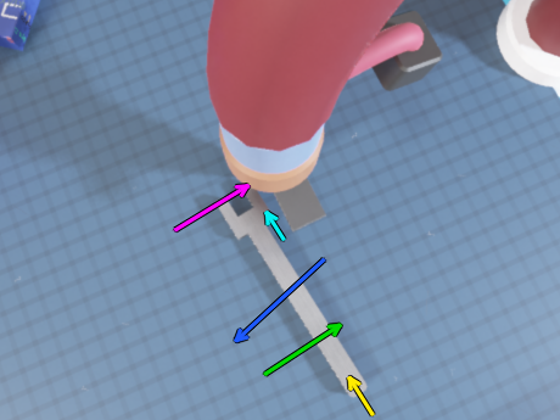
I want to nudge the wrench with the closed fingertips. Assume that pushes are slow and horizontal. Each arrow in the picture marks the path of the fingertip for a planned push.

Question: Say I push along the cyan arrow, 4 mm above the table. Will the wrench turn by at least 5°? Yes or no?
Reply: No
